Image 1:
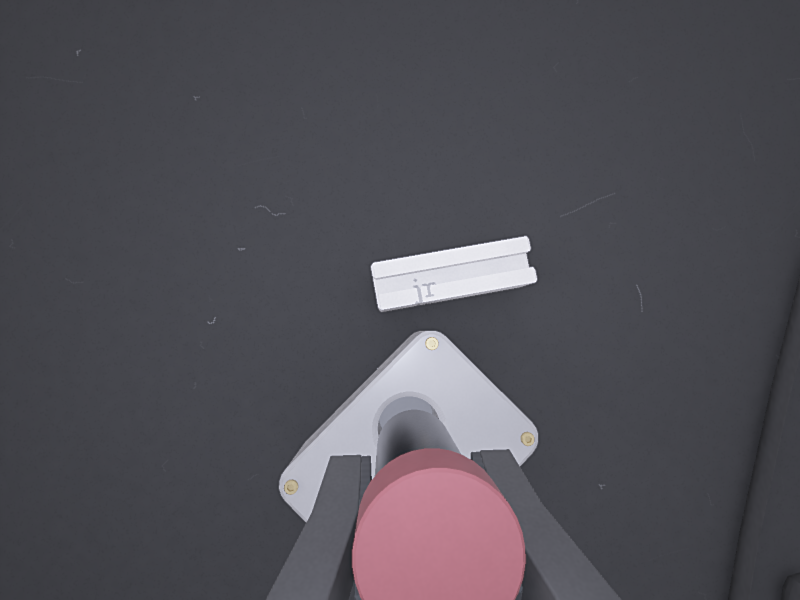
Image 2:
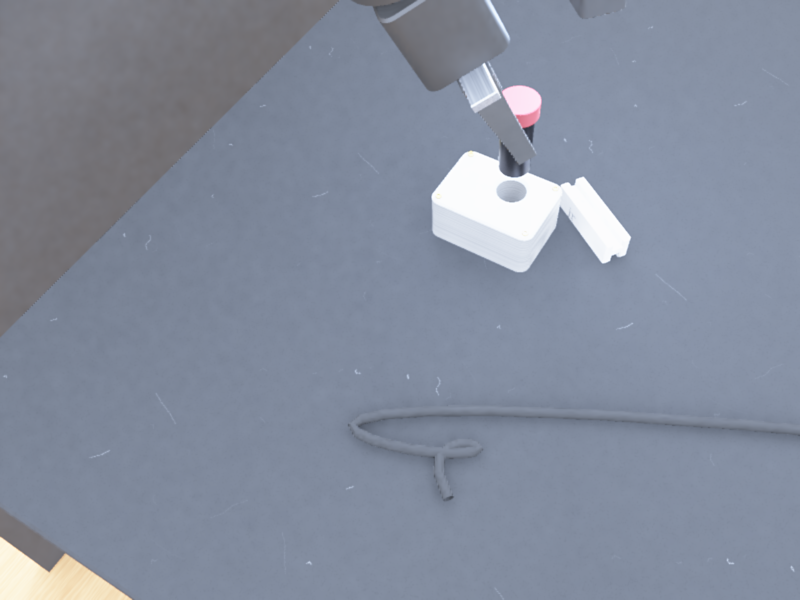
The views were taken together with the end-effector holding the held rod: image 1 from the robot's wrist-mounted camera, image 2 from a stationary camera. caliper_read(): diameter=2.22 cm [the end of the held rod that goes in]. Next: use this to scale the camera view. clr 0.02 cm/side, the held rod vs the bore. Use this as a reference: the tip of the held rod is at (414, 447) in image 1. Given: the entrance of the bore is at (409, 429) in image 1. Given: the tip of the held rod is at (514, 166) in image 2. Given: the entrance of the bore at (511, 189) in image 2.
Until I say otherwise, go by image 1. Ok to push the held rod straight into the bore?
Yes. It's lined up and straight, so guide it straight in.

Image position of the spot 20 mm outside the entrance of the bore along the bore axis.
(413, 444)

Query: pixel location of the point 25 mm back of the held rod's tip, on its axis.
(421, 477)

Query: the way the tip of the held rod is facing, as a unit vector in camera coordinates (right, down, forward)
[-0.03, 0.06, 1.00]

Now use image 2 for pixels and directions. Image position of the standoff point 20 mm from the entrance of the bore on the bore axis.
(513, 169)

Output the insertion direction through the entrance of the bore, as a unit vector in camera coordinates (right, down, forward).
[0.04, 0.57, 0.82]

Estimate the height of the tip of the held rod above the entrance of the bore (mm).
23.4

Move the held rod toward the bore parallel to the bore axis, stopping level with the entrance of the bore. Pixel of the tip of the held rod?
(511, 189)

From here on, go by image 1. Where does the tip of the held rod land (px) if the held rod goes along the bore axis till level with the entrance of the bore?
(409, 429)
